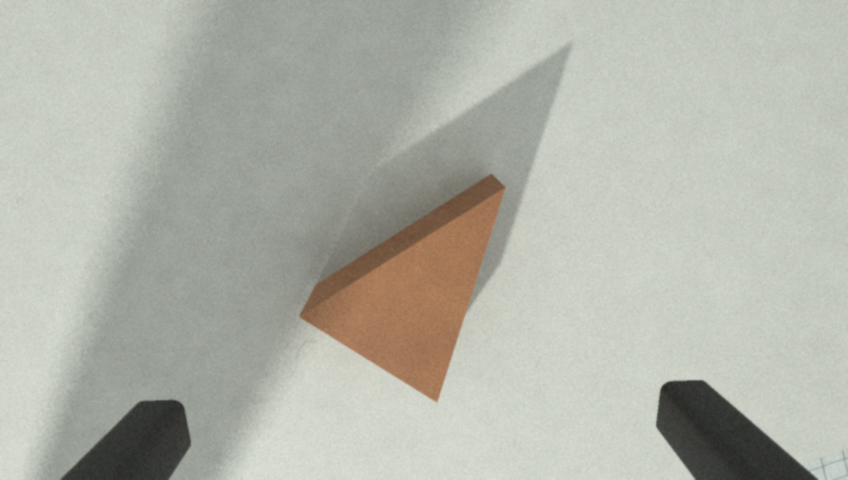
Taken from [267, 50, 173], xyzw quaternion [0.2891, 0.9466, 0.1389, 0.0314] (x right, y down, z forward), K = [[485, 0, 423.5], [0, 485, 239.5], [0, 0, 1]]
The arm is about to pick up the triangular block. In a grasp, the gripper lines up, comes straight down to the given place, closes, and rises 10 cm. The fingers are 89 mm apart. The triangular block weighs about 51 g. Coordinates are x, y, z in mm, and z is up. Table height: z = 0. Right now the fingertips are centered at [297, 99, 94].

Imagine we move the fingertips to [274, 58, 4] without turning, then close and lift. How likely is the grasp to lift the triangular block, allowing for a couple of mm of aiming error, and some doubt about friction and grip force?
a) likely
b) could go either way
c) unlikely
c

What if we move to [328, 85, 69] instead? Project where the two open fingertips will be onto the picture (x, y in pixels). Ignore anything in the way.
[96, 379] and [469, 366]
